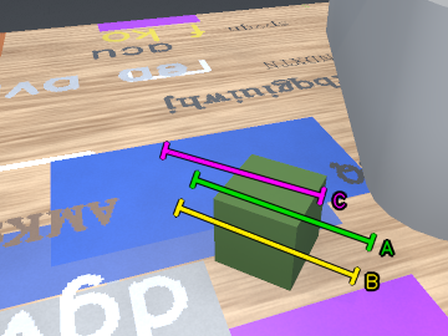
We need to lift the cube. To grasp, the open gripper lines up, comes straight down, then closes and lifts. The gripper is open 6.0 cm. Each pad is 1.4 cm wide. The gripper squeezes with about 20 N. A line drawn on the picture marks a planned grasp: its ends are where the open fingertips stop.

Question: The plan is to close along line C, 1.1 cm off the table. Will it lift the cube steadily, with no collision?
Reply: No
